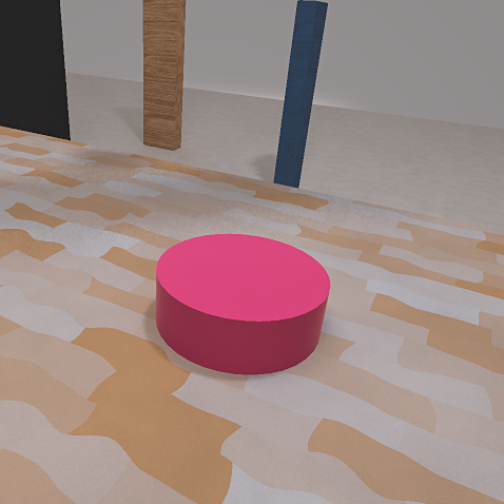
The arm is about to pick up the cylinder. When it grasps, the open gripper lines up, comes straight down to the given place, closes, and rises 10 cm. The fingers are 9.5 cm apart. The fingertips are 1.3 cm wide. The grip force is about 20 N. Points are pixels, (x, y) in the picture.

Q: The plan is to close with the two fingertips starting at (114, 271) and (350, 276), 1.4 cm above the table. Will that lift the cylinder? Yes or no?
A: Yes
